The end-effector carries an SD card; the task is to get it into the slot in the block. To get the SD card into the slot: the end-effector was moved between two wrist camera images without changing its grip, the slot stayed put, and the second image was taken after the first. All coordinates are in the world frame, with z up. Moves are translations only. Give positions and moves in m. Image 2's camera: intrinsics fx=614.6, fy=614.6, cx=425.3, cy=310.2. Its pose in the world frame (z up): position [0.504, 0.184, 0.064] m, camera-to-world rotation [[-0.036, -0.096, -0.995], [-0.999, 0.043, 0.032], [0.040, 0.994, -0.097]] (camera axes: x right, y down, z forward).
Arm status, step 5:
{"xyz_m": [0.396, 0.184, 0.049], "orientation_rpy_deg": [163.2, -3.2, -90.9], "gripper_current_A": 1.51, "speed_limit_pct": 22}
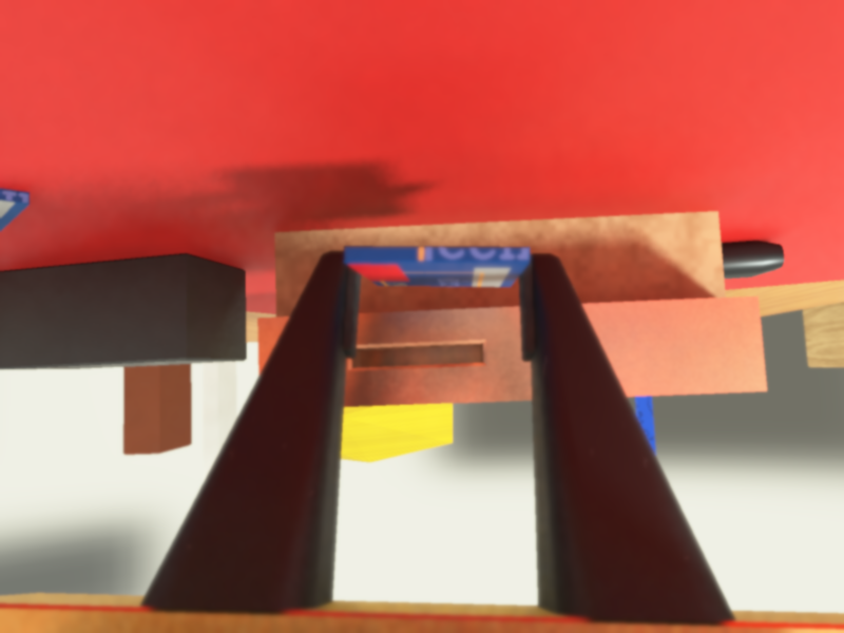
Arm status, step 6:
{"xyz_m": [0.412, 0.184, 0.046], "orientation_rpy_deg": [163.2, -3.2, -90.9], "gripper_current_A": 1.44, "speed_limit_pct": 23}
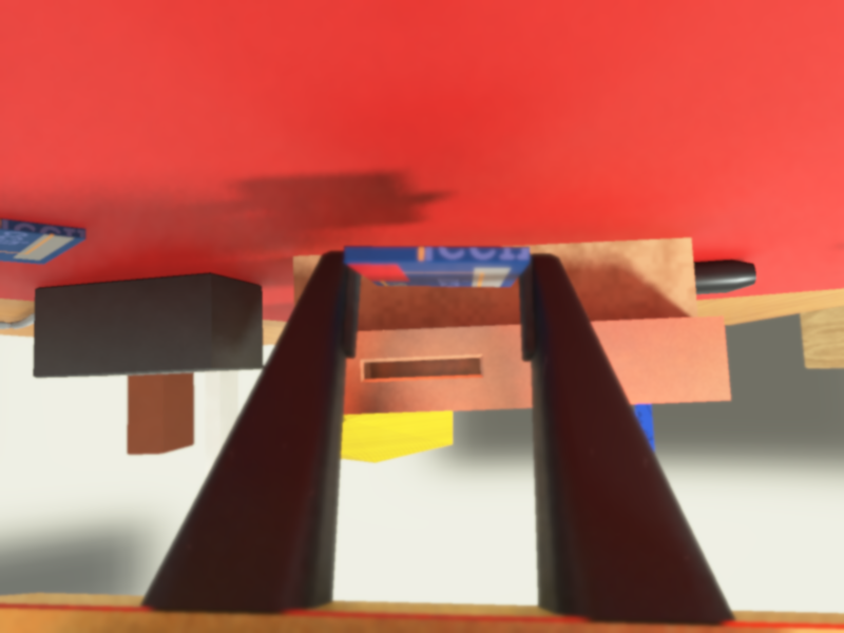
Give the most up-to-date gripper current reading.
1.44 A
